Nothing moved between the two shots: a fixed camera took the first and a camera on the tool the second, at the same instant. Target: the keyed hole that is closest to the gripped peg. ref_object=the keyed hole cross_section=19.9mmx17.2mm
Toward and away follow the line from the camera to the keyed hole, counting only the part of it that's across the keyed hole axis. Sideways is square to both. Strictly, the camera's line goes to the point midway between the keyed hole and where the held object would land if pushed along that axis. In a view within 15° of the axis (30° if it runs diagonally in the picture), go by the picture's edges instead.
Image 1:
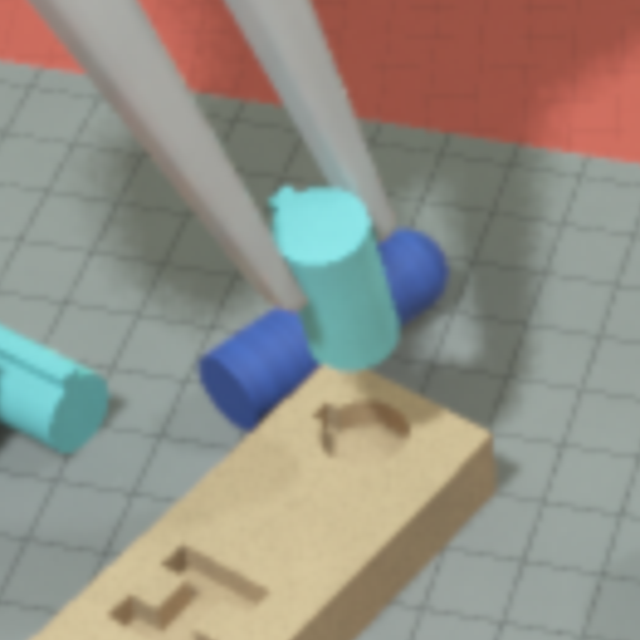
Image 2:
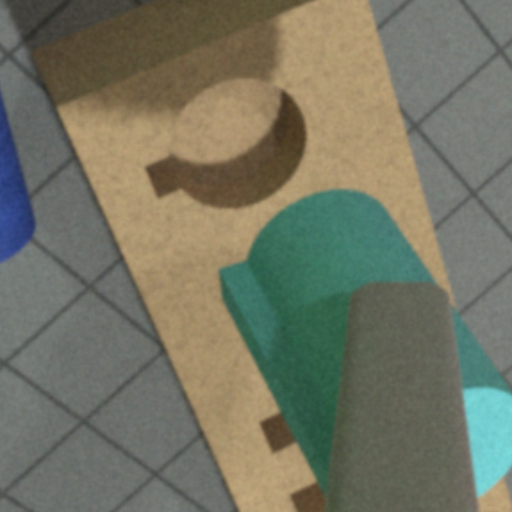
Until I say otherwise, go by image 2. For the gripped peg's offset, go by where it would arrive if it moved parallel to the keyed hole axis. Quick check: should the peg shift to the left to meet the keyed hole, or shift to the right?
It should shift to the left.
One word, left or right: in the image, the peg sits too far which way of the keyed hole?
right
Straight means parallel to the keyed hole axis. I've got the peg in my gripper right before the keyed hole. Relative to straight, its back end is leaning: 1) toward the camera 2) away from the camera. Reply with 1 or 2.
2
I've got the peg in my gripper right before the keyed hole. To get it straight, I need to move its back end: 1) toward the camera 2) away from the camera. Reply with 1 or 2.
1
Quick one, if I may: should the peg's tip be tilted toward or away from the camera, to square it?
Away
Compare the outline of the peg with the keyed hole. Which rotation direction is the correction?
Counterclockwise
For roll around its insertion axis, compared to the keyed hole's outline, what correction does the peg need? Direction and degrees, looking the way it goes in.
Counterclockwise 11°
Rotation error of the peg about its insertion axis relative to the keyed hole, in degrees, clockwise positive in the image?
+11
